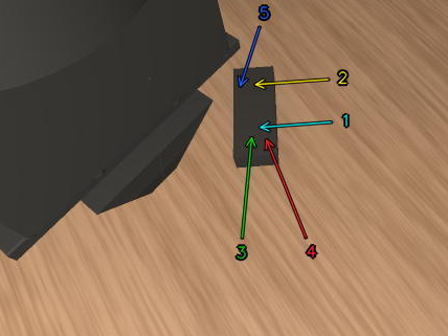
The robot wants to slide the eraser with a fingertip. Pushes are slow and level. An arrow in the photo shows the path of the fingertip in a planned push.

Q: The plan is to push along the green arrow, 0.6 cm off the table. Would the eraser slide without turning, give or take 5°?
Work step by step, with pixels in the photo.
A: The push goes from (242, 238) to (251, 137).
In the photo, it goes mostly up.
The center of mass is at (255, 115).
The push's line passes through the center of mass.
Pushing up, through the center of mass, slides it with almost no turn.
Answer: Yes
